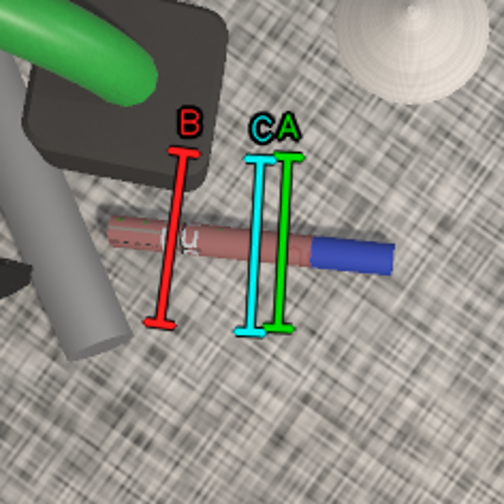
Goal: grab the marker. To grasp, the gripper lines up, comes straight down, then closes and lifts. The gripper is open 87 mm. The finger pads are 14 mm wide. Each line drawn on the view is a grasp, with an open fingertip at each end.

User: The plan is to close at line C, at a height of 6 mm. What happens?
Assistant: It's held firmly, and lifts cleanly.
